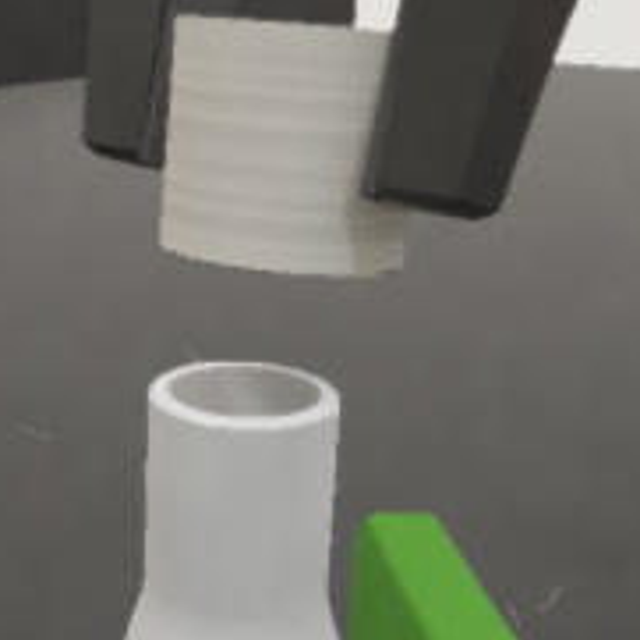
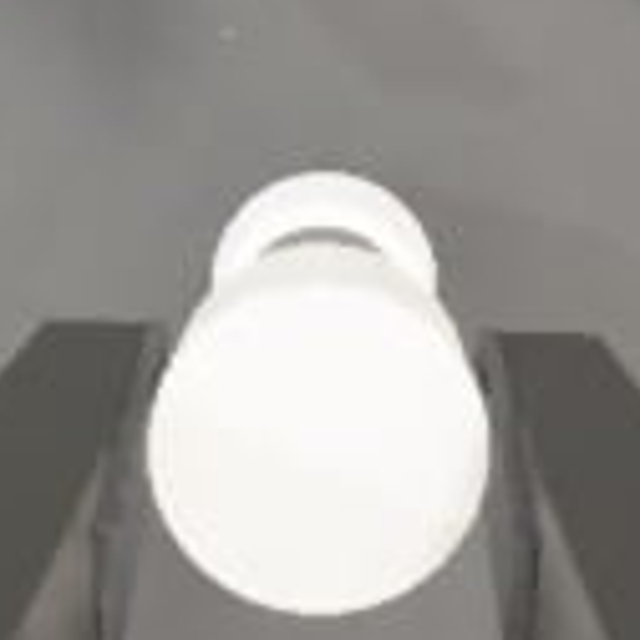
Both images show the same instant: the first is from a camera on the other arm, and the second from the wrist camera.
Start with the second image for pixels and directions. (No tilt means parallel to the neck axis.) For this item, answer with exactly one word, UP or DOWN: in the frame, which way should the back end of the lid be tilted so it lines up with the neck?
UP
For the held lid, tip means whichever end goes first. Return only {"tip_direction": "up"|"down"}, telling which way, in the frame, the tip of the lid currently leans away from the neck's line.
{"tip_direction": "up"}
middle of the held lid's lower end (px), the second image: (320, 388)
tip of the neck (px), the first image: (244, 390)
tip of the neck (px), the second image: (322, 311)
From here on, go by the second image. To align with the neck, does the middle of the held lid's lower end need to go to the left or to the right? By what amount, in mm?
0.1 mm right
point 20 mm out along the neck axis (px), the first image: (254, 166)
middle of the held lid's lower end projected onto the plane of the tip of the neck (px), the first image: (273, 377)
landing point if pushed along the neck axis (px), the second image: (321, 369)
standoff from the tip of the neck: 11.7 mm
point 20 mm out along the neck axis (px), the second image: (320, 336)
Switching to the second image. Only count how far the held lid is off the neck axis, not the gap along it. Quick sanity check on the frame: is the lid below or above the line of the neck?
Below
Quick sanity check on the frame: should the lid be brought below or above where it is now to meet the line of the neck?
Above
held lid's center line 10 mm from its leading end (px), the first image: (290, 140)
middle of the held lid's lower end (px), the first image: (280, 253)
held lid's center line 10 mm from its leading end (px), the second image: (319, 418)
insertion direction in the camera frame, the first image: [-0.03, 0.96, 0.29]
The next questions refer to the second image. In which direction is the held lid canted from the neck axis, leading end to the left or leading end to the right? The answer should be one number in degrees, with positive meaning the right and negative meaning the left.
0
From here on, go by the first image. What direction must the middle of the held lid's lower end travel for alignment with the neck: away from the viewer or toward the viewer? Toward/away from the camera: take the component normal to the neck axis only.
toward
